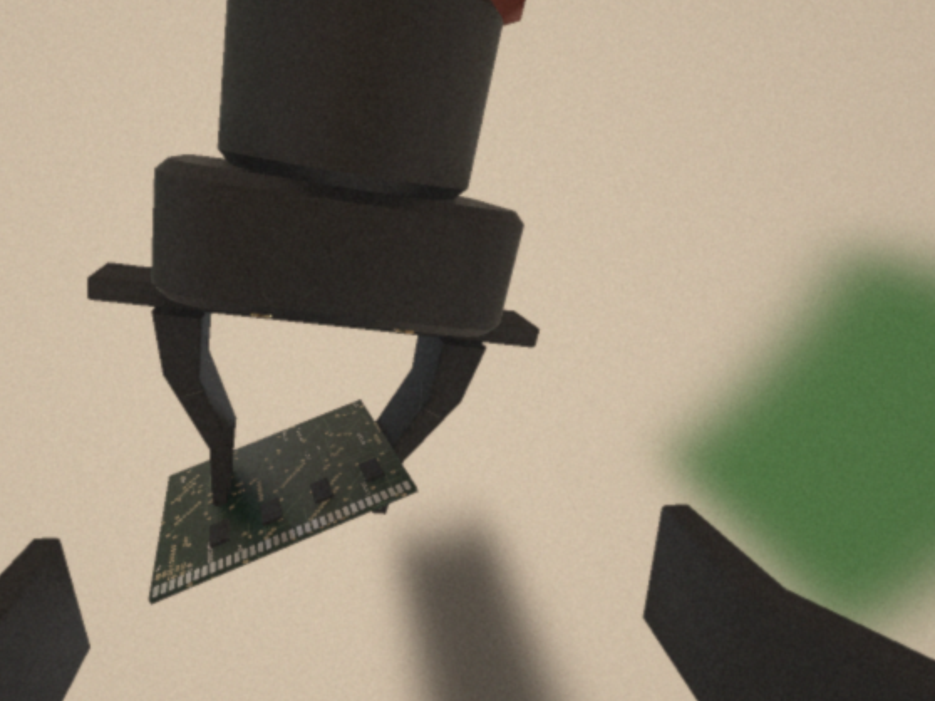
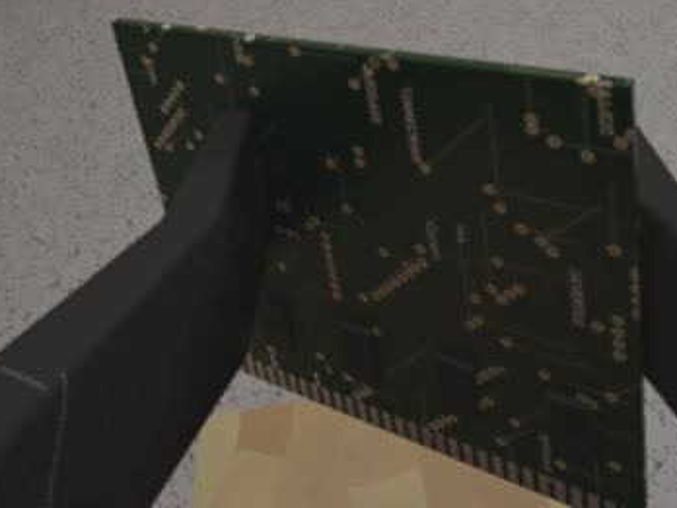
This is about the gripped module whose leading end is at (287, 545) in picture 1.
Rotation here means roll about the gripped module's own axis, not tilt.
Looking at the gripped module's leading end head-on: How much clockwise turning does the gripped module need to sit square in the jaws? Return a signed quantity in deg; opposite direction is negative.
27
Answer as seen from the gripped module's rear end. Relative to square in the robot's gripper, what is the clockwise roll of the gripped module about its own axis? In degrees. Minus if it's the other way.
27
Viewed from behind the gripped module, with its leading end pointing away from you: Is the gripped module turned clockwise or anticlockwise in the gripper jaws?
clockwise
